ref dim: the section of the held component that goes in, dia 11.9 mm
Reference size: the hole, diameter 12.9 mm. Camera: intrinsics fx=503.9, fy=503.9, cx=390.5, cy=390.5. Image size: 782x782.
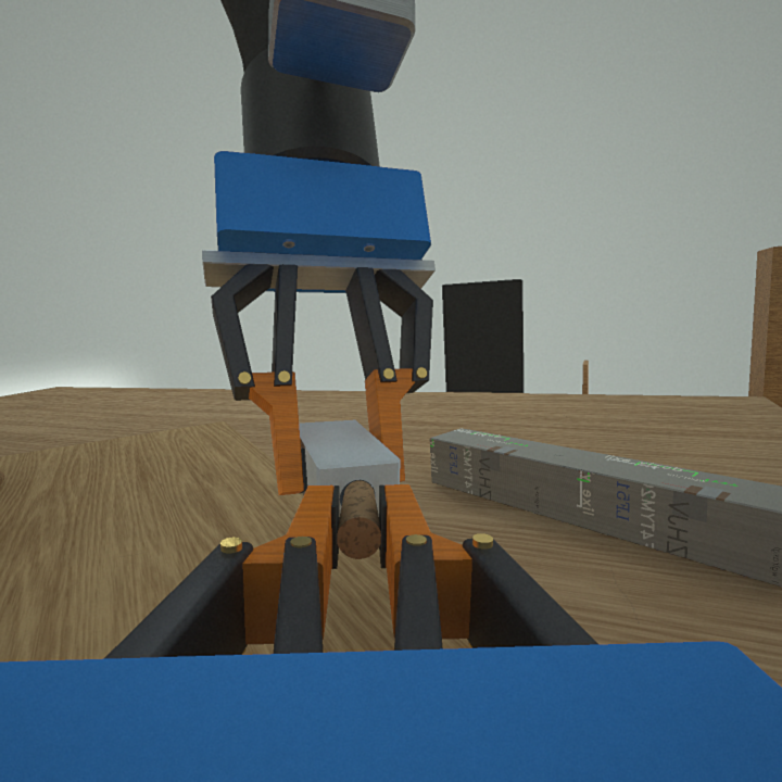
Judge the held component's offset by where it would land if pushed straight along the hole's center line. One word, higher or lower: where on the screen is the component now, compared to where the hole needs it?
higher
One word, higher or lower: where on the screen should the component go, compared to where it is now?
lower
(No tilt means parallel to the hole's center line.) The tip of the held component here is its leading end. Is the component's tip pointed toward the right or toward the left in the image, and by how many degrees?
Toward the right, 14°
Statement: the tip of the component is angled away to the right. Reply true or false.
true
